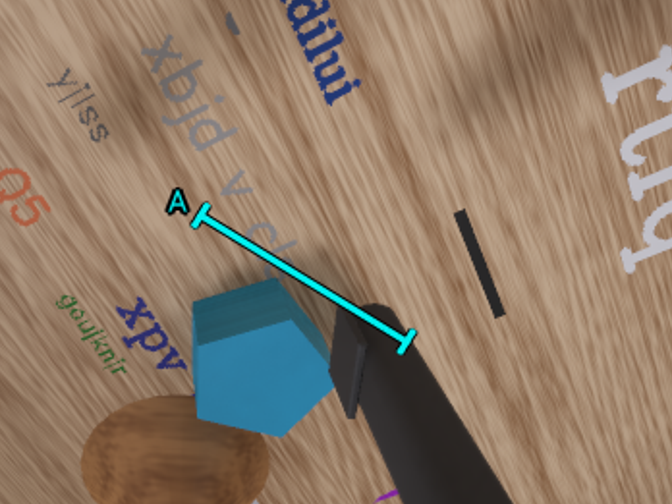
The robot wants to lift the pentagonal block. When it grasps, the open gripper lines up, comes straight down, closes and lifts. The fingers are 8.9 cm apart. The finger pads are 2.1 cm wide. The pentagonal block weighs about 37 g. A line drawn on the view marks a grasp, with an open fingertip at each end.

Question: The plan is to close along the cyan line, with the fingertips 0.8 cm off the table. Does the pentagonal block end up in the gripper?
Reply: No
